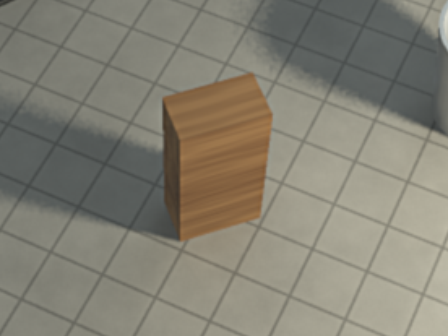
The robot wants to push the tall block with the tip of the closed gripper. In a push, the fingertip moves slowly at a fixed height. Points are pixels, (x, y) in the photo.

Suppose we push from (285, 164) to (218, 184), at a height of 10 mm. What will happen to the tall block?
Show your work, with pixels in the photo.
In the photo, it goes mostly left.
The center of mass is at (214, 161). Projected to the push's height, it's at (212, 201).
The push's line passes above the center of mass.
Pushing left, above the center of mass, turns it counterclockwise.
Answer: It slides, and turns counterclockwise by about 35° (seen from above).
